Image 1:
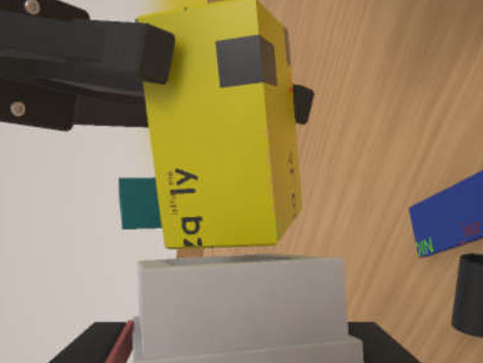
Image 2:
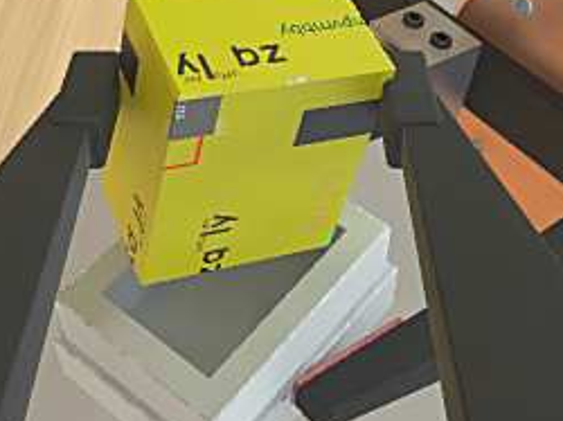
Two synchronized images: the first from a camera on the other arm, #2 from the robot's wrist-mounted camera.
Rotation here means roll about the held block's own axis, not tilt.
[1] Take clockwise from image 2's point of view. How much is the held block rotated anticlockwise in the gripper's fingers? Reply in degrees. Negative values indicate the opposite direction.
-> 22.9

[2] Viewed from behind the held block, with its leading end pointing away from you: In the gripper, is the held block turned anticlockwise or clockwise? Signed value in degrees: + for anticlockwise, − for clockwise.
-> 22.9

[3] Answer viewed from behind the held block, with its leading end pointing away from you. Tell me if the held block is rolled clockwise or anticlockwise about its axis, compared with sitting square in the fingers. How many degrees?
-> 22.9° anticlockwise
